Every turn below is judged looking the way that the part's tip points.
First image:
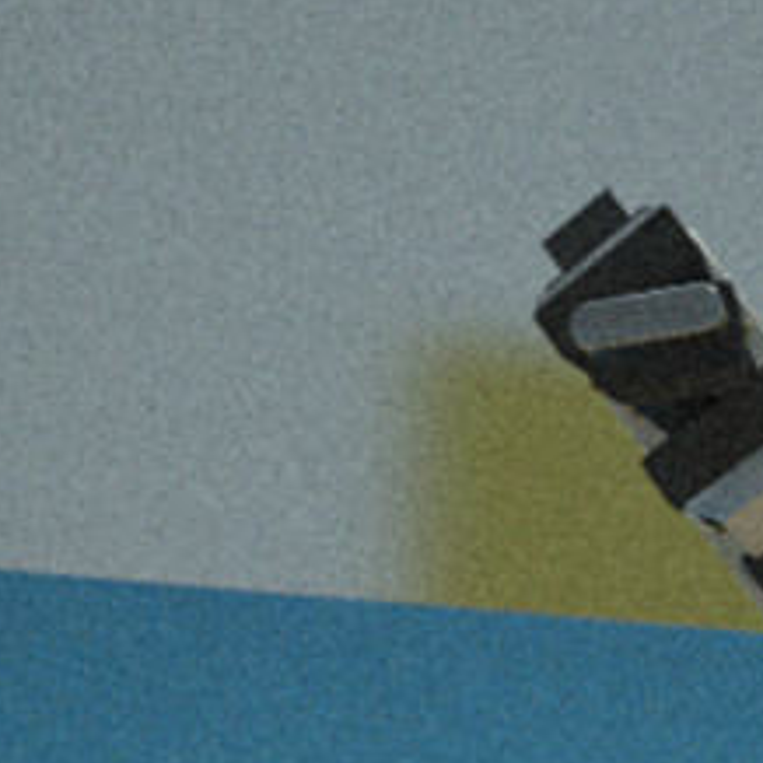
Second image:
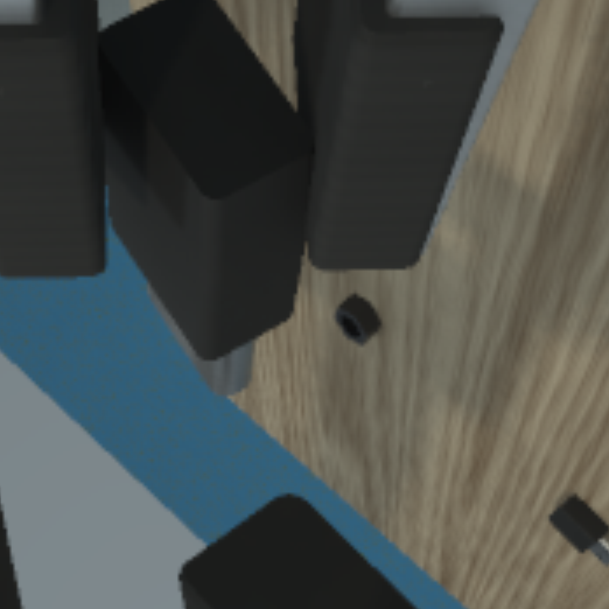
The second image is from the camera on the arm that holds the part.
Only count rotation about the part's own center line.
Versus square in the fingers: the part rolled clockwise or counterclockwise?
Counterclockwise
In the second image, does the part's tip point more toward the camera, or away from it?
Away
